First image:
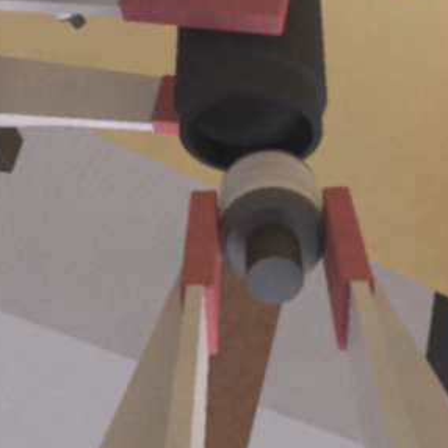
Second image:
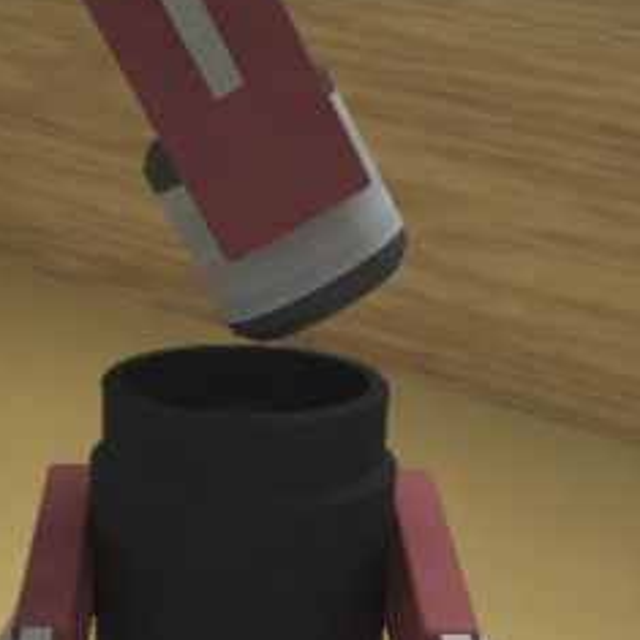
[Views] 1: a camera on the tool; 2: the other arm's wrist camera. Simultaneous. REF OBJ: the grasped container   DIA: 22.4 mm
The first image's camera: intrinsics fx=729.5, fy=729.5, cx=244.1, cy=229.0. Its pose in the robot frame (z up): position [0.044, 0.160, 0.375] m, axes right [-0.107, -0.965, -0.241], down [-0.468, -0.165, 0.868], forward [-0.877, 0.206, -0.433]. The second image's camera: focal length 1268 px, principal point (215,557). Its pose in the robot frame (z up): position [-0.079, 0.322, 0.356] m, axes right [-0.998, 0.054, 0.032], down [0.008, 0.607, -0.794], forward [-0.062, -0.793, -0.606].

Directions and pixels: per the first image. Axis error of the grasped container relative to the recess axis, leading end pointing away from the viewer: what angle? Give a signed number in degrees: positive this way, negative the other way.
30.3

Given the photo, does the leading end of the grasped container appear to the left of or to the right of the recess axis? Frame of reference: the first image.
Right

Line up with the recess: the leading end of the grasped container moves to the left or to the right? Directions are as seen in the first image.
Left

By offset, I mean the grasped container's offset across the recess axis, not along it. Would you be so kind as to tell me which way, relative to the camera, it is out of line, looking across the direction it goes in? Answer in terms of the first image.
Away from the camera
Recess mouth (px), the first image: (250,136)
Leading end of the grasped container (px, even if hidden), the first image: (268,189)
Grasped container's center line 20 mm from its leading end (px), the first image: (271,234)
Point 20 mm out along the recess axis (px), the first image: (251,214)
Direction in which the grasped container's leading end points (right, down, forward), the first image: [-0.01, -0.52, 0.85]
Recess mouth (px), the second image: (245,377)
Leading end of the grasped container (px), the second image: (327,299)
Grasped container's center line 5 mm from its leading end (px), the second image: (306,260)
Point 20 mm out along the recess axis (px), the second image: (250,196)
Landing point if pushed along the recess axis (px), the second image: (323,370)
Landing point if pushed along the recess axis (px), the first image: (267,159)

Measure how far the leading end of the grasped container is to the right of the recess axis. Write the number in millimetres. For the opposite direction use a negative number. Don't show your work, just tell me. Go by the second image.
9

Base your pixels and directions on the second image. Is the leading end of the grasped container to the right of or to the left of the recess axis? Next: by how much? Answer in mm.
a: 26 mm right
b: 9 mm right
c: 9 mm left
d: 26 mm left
b

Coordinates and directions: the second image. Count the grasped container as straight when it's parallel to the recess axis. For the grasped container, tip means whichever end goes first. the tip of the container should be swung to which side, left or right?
left
